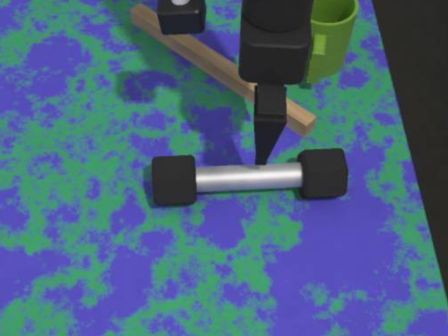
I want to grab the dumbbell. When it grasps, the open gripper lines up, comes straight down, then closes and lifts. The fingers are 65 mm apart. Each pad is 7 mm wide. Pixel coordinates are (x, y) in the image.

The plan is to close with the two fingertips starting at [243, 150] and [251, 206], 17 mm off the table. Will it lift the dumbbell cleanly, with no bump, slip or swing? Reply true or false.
true
